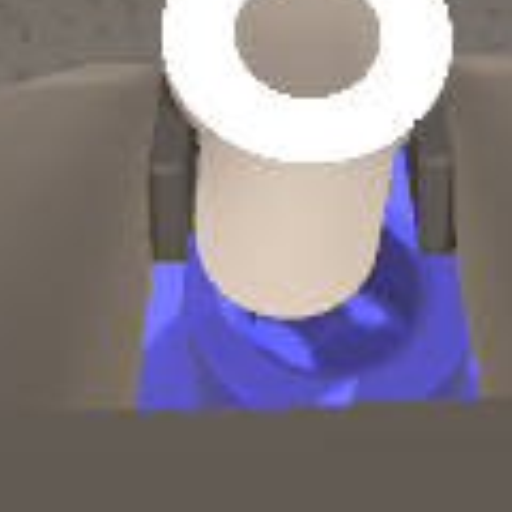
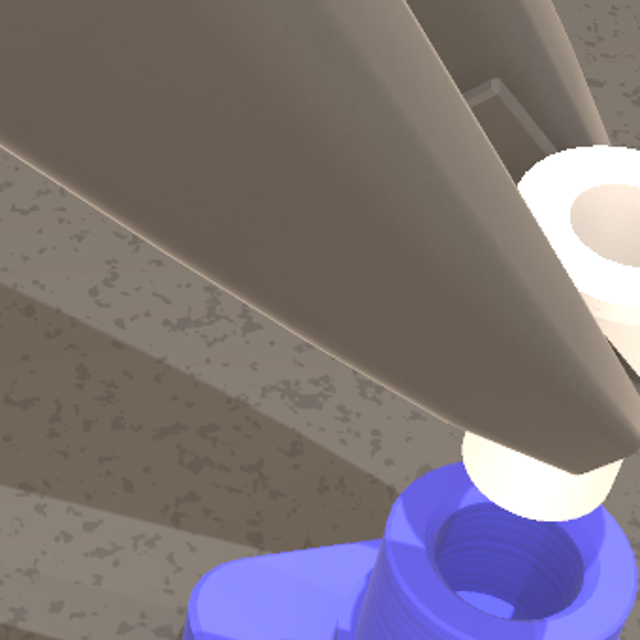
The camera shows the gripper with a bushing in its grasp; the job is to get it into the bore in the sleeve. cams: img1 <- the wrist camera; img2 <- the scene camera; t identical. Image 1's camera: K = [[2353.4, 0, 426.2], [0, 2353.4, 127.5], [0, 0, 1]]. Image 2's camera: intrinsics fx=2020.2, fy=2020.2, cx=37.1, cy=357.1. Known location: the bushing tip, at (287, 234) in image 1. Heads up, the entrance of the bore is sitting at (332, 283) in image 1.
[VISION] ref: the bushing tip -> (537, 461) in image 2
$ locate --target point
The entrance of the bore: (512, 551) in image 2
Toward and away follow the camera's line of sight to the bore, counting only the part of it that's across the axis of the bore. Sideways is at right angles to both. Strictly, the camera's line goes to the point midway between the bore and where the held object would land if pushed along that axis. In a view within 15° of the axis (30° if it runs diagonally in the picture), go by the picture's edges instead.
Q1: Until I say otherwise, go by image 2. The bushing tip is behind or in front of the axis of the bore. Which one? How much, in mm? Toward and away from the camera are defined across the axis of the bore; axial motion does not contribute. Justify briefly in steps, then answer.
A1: Image 2: leading end at (537, 461), bore at (512, 551)
Image 1: leading end at (287, 234), bore at (332, 283)
Let g be the gap along the axis, d the offset away from image 2's camera, and s the offset to the right in image 2
s ≈ -0.7 mm
In image 2 it looks 9.0 mm out along the axis: 0.67 g + 0.74 d = 9.0
In image 1 it looks -3.7 mm across the axis (right is positive): -0.98 d + 0.18 s = -3.7
Solving: g = 9.4 mm, d = 3.6 mm
Answer: 3.6 mm behind

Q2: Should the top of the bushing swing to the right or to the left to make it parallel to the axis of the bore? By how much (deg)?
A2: 1° left

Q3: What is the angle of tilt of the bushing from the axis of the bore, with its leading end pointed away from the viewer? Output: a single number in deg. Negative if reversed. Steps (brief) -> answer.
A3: If it were straight, the bushing would be seen about 44° from end-on
It's seen about 42° from end-on
Its top leans 44 - 42 = 2° toward the viewer, so its leading end points away from the viewer
Answer: 2
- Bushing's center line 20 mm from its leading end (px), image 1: (299, 116)
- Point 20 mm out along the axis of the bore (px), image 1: (335, 177)
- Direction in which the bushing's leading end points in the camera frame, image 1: [-0.09, 0.46, 0.88]
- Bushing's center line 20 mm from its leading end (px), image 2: (591, 320)
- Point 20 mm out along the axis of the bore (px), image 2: (562, 414)
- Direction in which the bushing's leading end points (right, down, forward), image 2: [-0.06, 0.66, 0.75]
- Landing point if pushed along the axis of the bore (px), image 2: (514, 523)
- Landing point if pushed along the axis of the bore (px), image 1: (287, 282)

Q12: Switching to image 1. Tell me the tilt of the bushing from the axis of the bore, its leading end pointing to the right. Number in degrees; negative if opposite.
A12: -3
